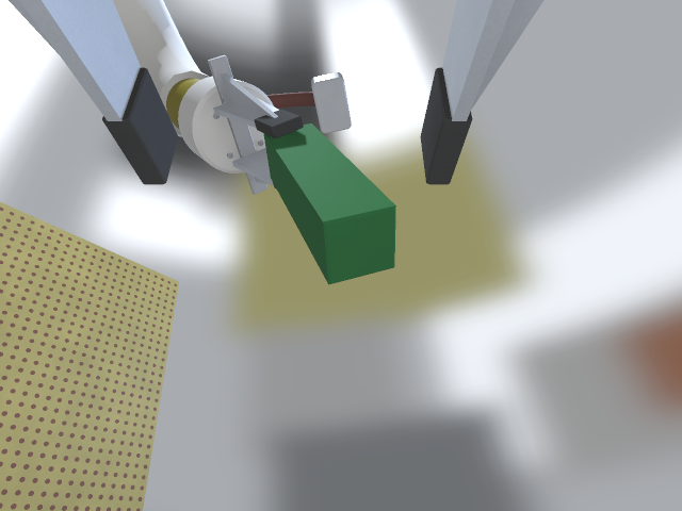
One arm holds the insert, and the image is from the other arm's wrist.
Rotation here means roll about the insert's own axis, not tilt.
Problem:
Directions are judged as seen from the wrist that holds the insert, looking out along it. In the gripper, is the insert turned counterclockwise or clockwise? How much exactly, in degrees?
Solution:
7° counterclockwise

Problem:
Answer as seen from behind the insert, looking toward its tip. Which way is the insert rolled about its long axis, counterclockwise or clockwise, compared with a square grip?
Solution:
Counterclockwise

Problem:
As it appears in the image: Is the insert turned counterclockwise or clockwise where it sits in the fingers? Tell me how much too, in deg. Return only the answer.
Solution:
7° clockwise
